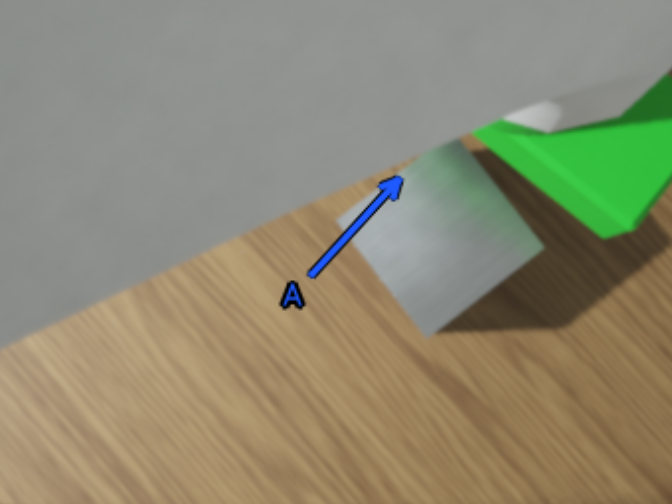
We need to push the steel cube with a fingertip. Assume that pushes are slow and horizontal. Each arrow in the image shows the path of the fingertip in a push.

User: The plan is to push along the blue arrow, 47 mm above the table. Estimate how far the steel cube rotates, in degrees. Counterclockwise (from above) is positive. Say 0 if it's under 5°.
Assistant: -38
